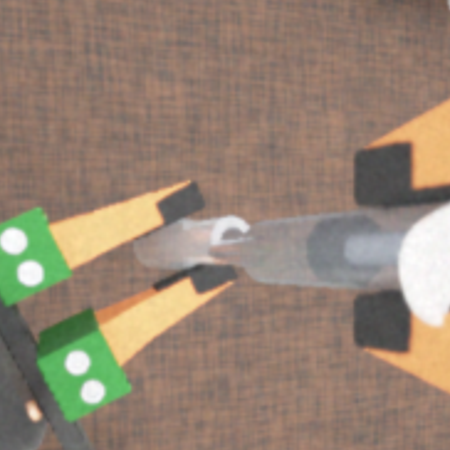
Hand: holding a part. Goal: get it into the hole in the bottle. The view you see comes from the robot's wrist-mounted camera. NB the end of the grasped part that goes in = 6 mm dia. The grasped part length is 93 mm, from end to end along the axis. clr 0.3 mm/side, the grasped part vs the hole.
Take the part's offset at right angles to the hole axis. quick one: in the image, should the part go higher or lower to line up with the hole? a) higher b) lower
a

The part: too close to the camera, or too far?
Too close

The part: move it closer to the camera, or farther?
Farther
